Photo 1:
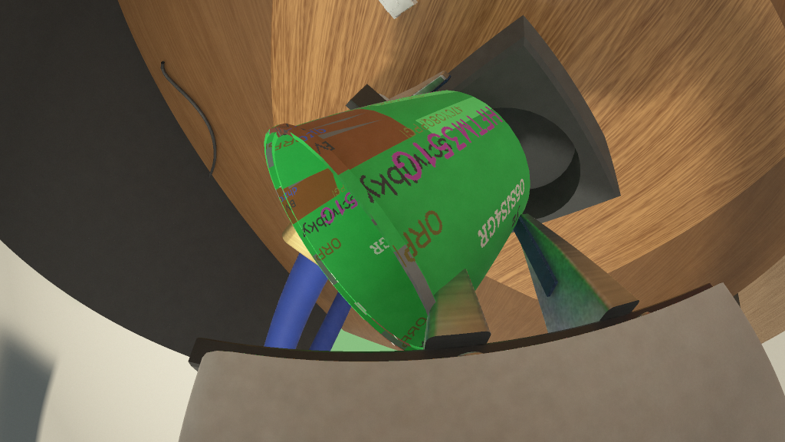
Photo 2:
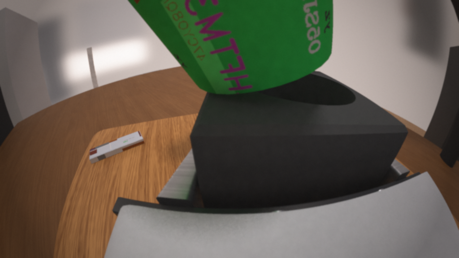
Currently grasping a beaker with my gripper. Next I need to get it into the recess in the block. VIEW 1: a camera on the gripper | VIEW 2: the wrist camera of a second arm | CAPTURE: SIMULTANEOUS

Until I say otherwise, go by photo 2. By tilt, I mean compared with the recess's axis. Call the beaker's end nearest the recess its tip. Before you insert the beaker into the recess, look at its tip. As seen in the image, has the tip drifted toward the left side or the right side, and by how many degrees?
The right side, 16 degrees

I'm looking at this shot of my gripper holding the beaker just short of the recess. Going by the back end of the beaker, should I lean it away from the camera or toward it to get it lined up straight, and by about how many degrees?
Away from the camera, 19°

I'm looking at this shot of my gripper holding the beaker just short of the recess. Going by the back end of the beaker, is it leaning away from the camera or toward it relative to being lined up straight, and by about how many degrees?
Toward the camera, 19°

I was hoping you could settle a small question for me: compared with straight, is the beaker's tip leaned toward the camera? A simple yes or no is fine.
No

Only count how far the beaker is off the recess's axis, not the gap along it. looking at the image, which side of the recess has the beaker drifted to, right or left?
left

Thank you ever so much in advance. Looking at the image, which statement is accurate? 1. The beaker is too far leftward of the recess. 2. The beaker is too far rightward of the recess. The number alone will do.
1

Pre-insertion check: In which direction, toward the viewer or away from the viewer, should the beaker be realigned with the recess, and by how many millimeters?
Away from the viewer, 11.9 mm
